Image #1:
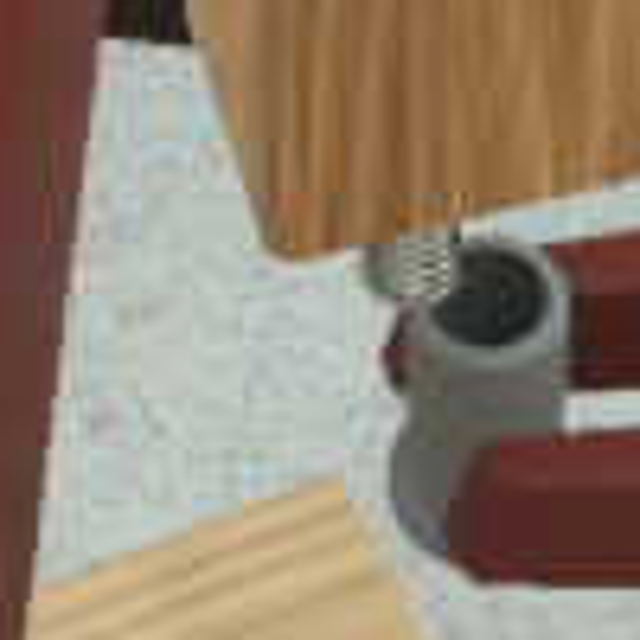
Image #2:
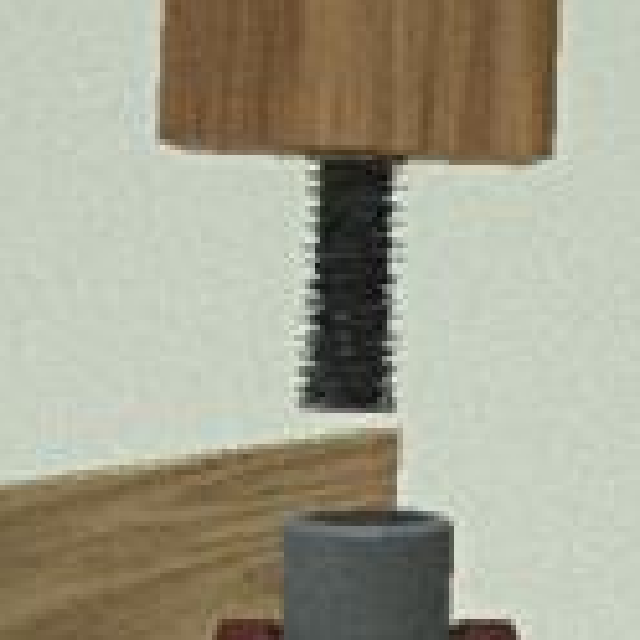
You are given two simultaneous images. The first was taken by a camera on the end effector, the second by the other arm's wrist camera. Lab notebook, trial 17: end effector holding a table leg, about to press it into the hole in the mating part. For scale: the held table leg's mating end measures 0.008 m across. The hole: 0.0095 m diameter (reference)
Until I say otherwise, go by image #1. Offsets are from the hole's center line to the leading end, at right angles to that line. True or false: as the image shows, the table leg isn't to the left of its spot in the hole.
False
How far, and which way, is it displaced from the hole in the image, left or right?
6 mm left
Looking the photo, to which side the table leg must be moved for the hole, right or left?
Right
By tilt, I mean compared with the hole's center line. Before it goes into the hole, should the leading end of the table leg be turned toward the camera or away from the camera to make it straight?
away
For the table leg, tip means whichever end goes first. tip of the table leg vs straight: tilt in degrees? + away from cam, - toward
-3°
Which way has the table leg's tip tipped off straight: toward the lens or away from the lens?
Toward the lens, by 3°.
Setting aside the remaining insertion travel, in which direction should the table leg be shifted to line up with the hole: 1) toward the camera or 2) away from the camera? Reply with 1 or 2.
2
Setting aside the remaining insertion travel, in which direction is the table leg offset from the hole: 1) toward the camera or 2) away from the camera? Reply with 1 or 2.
1
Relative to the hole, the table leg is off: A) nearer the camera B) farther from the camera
A
